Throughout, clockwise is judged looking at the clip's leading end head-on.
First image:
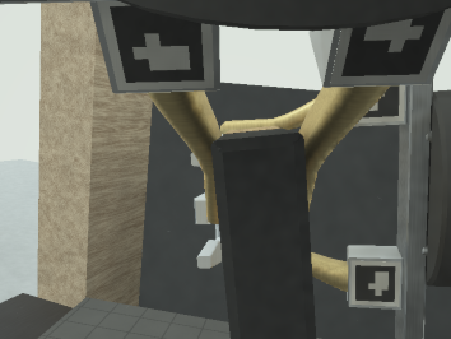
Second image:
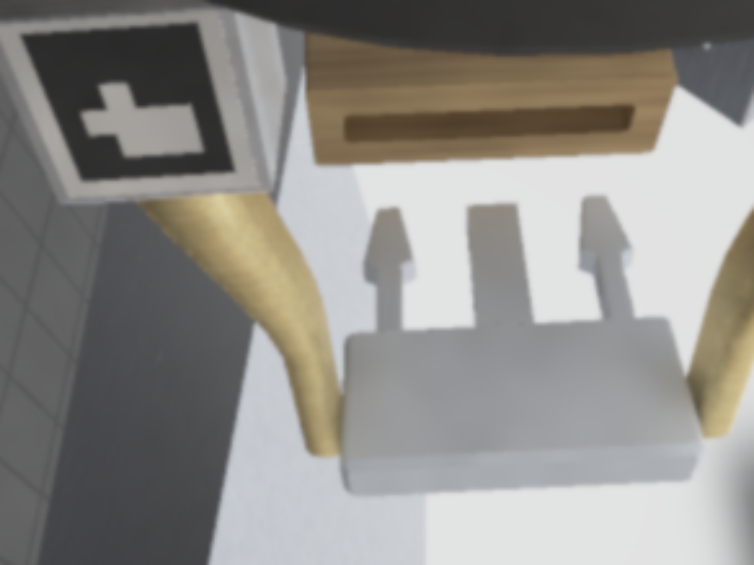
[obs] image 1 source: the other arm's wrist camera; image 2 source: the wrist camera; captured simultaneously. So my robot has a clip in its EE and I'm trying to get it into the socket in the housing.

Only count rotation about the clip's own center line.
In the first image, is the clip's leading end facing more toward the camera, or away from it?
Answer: toward
